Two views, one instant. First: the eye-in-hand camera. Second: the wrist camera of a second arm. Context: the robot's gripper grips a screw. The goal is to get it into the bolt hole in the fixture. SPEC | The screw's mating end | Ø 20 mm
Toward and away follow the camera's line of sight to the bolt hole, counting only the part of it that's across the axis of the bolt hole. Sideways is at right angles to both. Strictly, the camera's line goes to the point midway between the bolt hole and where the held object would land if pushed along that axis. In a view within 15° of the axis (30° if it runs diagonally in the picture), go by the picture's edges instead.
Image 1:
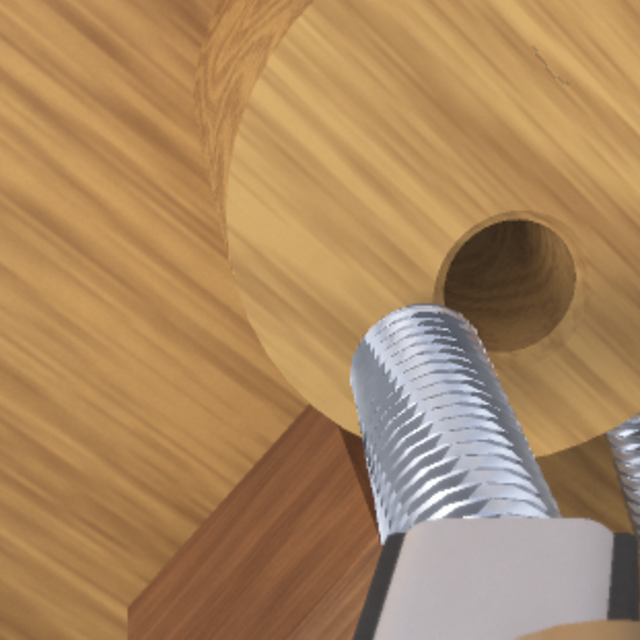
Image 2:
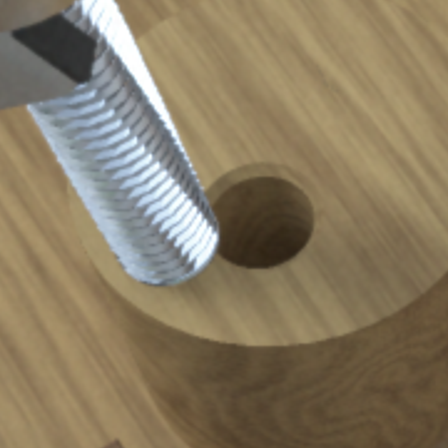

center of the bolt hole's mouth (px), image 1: [514, 290]
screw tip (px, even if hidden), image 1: [417, 365]
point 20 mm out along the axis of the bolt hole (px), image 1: [557, 342]
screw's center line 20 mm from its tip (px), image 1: [438, 428]
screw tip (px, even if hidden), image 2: [170, 244]
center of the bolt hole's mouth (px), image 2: [259, 216]
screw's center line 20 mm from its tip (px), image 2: [140, 188]
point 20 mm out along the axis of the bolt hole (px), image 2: [245, 161]
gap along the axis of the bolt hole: 0.9 mm
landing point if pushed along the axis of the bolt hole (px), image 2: [171, 246]
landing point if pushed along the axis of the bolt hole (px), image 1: [416, 362]
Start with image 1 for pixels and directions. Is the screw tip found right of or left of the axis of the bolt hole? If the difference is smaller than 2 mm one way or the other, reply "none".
left
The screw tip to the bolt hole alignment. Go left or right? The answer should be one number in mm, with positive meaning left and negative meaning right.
-15.1
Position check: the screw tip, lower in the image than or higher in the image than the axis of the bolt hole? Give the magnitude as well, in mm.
9.0 mm lower
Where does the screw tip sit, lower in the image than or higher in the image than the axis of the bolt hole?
lower
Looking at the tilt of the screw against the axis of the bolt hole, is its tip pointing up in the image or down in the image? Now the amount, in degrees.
0.3° up
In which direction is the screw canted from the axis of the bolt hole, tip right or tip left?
right
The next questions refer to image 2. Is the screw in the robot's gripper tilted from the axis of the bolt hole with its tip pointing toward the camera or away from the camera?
toward
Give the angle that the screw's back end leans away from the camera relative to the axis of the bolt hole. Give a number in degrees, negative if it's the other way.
2.2
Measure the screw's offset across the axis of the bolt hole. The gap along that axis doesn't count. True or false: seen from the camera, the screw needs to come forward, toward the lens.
False
